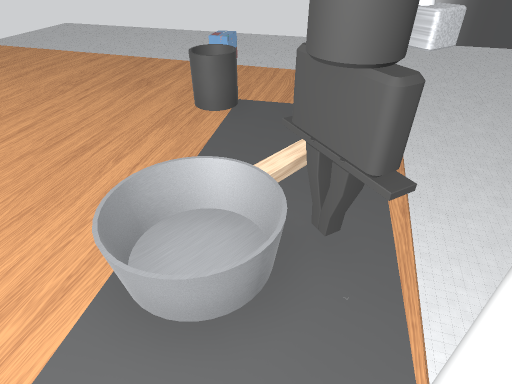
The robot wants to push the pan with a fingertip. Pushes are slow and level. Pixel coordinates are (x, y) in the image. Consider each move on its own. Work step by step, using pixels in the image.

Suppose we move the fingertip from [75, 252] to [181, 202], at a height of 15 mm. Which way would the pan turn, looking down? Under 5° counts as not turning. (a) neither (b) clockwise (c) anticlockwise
Center of mass: [204, 234]
Looking along the push, its line passes 58 mm left of the center of mass.
Pushing on the left turns it clockwise.
Answer: b

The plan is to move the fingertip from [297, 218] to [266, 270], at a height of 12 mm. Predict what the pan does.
Center of mass: [204, 234]
Looking along the push, its line passes 60 mm left of the center of mass.
Pushing on the left turns it clockwise.
Answer: It slides, and turns clockwise by about 30° (seen from above).

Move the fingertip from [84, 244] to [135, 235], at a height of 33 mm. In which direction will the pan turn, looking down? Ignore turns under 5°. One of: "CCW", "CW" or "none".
Center of mass: [204, 234]
Looking along the push, its line passes 1 mm left of the center of mass.
That leaves almost no lever to turn it.
Answer: none

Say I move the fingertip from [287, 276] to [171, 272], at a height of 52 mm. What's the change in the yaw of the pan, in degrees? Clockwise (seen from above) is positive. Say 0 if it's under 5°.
Center of mass: [204, 234]
Looking along the push, its line passes 67 mm left of the center of mass.
Pushing on the left turns it clockwise.
Answer: 30
